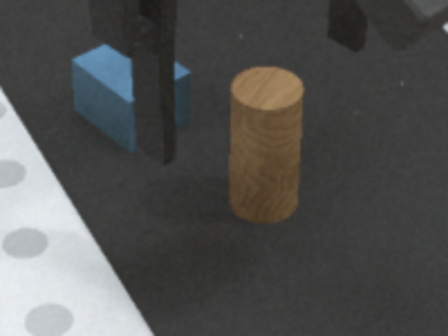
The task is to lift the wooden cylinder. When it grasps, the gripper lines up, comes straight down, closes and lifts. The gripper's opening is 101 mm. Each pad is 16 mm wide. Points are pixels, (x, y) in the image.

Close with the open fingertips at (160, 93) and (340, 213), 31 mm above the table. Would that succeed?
Yes.
